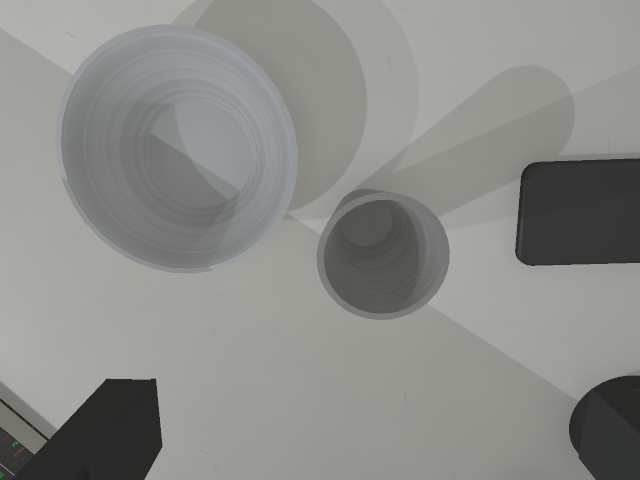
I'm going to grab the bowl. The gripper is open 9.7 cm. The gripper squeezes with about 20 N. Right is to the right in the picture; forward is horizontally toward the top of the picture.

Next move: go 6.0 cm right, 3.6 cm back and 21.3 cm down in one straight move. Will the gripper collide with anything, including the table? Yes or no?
Yes
